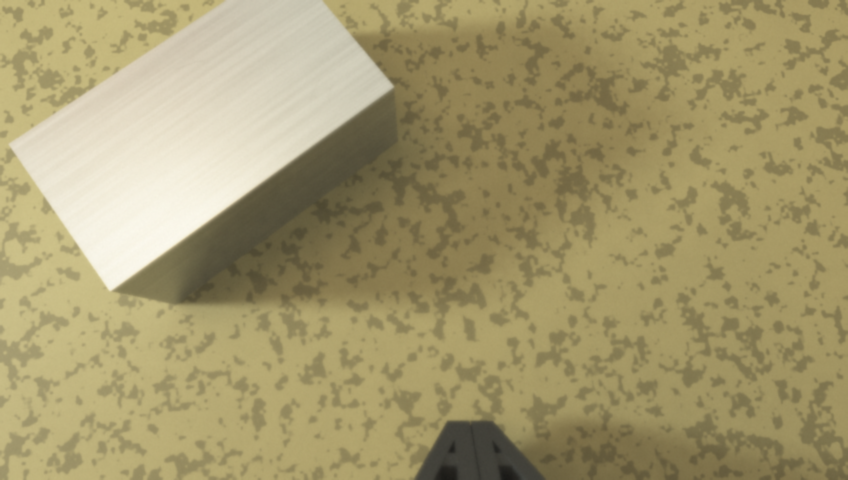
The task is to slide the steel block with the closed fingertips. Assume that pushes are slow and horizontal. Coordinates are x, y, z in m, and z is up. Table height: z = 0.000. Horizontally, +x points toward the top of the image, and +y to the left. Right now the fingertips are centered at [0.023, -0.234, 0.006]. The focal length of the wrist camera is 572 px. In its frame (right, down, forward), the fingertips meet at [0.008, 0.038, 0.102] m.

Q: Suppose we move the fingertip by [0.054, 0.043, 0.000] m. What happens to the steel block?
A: It slides along with almost no turn.
